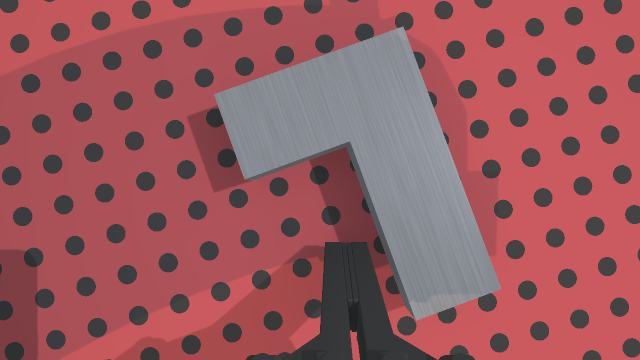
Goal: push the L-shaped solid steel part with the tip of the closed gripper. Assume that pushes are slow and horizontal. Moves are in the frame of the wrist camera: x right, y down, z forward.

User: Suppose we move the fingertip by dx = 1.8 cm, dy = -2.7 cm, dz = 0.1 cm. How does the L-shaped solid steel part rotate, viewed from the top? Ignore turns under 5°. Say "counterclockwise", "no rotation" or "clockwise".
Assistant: counterclockwise

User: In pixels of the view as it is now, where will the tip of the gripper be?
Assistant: [396, 177]

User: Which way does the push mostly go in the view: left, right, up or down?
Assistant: up
